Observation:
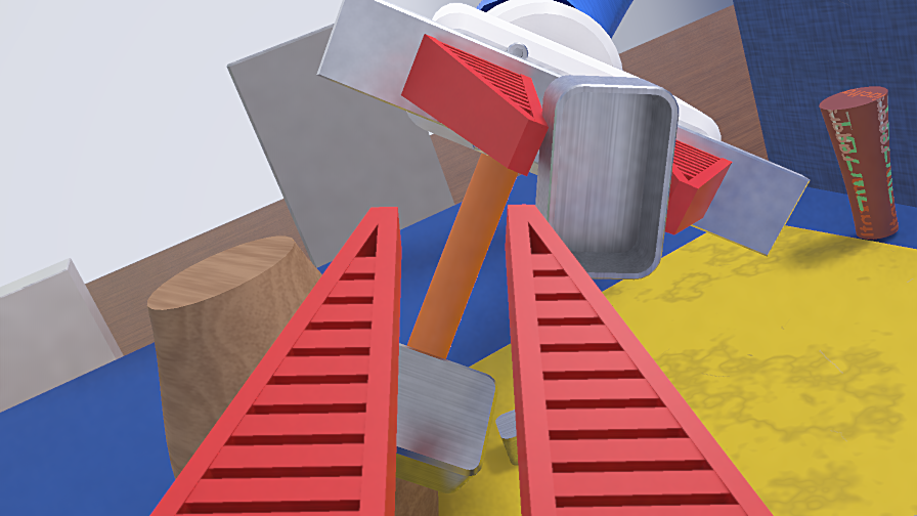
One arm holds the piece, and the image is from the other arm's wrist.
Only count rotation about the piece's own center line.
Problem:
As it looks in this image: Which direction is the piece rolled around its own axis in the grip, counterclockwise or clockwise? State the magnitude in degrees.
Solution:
20° counterclockwise

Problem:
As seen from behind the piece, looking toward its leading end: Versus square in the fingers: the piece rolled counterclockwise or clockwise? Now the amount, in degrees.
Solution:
20° clockwise

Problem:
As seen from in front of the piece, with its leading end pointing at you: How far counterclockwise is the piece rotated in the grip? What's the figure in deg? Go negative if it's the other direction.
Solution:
20

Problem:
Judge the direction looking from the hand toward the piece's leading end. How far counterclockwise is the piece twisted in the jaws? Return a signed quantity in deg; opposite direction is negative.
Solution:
-20
